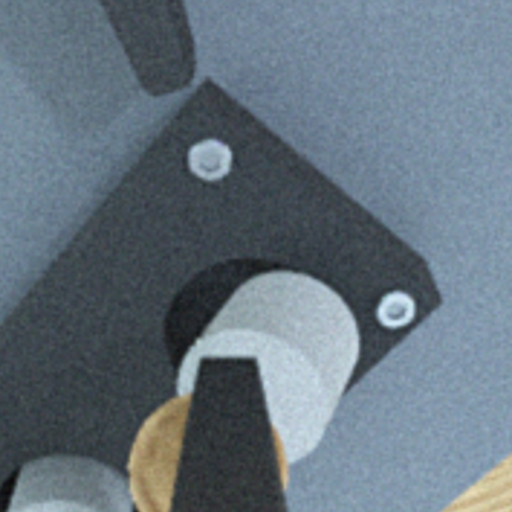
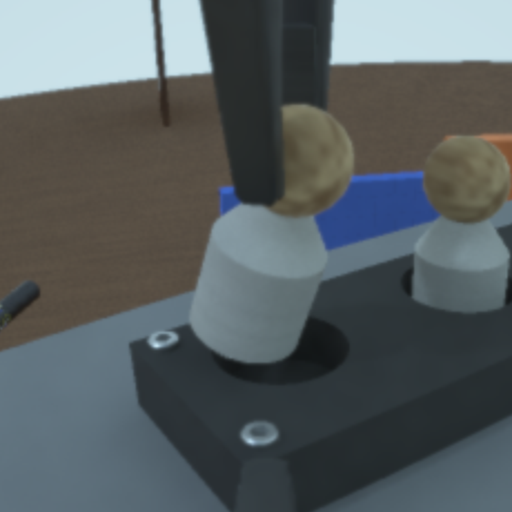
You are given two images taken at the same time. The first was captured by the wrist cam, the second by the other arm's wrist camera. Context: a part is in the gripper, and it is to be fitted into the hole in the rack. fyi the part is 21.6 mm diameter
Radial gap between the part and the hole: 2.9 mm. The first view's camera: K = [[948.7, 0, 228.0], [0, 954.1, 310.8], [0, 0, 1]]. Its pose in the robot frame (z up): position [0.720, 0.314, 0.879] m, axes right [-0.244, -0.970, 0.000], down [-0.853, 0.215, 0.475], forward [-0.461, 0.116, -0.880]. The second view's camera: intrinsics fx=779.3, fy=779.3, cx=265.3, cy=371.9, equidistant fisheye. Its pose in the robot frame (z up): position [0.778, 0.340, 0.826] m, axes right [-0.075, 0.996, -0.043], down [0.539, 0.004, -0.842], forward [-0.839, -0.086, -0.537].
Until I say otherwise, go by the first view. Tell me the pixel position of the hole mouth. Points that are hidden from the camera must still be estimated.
(248, 335)
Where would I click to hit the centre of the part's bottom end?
(290, 335)
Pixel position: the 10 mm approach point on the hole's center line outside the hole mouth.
(249, 368)
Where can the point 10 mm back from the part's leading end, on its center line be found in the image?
(272, 365)
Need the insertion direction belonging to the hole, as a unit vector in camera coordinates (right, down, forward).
[0.00, -0.48, 0.88]
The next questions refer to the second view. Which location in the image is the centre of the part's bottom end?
(243, 328)
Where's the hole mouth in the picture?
(280, 346)
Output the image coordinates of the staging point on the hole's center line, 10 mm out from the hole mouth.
(278, 301)
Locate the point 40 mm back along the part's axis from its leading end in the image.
(302, 144)
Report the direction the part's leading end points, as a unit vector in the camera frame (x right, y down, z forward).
[-0.26, 0.74, 0.62]
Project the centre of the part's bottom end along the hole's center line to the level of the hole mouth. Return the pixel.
(244, 350)
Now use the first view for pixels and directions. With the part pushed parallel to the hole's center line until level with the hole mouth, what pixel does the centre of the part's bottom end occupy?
(288, 319)
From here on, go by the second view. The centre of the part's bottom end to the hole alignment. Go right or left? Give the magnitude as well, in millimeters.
right, 7.1 mm
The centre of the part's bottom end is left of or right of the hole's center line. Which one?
left
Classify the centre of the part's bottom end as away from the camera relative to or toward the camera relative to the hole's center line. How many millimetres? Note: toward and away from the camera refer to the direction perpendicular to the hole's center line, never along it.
toward, 0.6 mm
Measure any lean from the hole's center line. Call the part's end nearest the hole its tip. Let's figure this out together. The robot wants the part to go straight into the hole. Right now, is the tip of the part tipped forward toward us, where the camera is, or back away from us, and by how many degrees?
Back away from us, 8.3 degrees.
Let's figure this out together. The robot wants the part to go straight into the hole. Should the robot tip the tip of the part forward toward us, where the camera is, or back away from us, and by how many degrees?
Forward toward us, 8.3 degrees.
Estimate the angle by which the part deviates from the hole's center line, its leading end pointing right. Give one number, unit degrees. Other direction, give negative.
-17.4
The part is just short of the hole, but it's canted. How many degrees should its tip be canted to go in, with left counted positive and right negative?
-17.4°
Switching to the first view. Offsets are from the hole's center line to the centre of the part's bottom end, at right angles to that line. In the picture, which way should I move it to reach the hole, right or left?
left
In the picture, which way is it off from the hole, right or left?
right
